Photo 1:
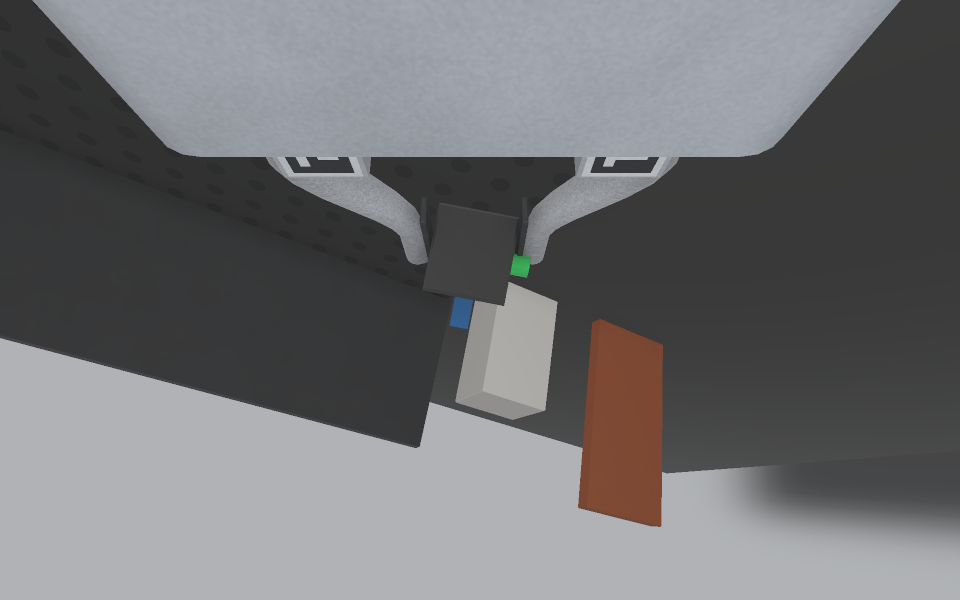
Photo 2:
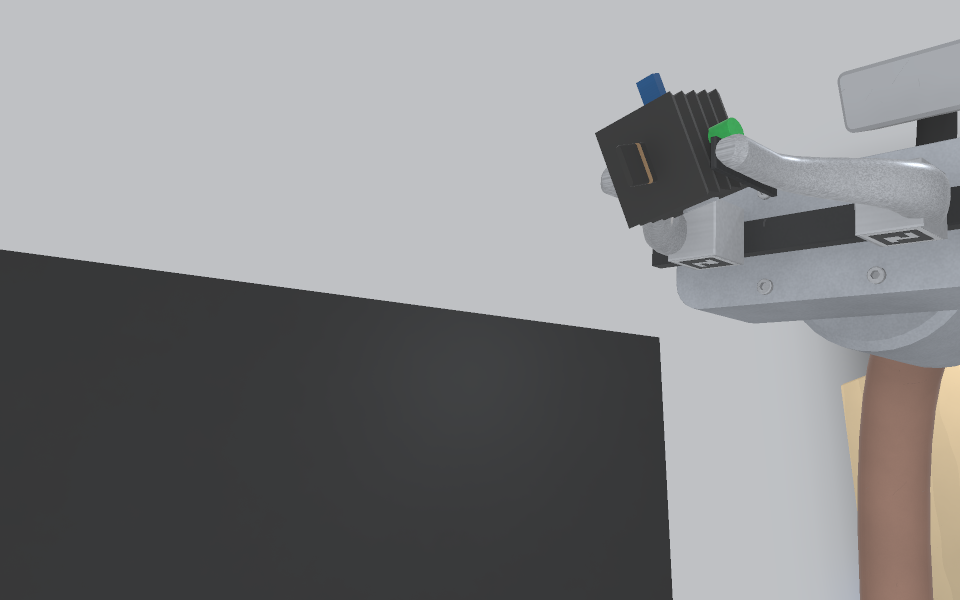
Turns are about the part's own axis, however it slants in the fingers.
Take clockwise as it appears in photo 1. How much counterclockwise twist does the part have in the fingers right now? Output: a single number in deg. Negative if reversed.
-11
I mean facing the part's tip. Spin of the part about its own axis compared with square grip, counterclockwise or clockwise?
Counterclockwise
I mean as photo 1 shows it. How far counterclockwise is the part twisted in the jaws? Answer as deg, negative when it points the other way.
-11
